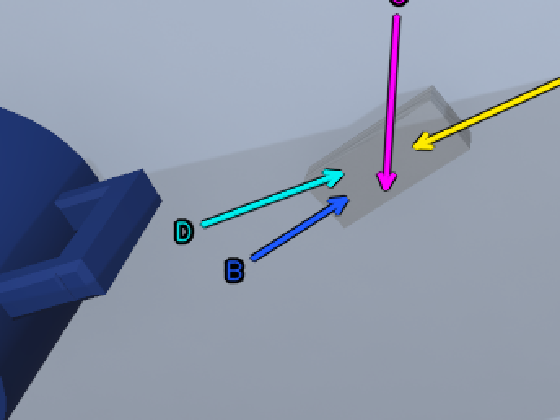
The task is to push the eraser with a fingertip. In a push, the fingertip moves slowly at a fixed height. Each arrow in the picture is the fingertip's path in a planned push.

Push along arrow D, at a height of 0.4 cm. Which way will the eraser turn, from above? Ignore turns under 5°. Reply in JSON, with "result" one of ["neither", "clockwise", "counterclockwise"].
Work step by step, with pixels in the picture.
The push goes from (203, 224) to (340, 174).
In the picture, it goes mostly right.
The center of mass is at (387, 158).
The push's line passes through the center of mass.
Pushing right, through the center of mass, slides it with almost no turn.
Answer: {"result": "neither"}
